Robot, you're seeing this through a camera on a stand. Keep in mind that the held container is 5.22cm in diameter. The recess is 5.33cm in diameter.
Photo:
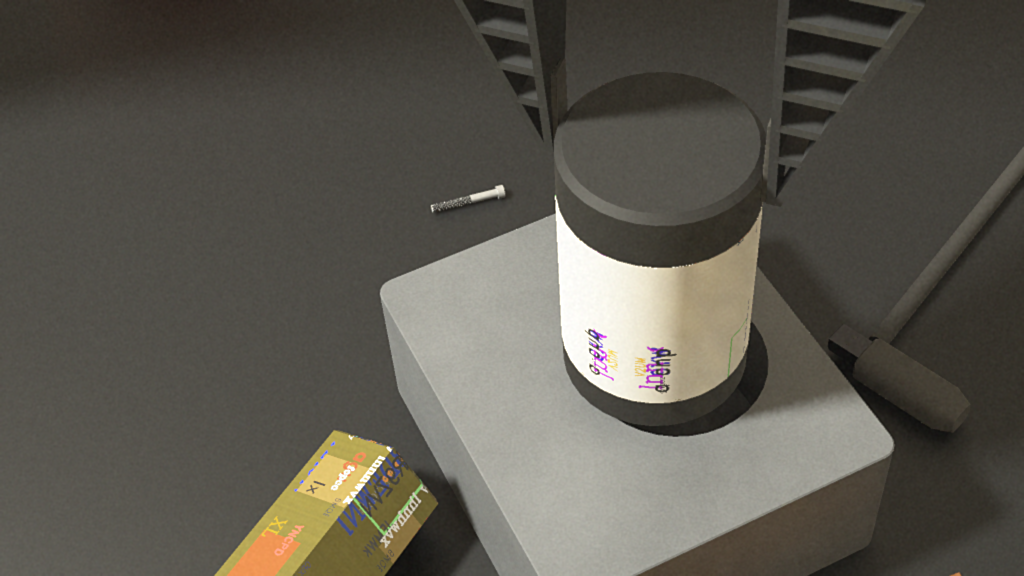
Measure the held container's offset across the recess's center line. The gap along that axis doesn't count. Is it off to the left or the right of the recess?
left
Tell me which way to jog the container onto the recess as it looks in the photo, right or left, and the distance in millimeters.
Right, 6 millimeters
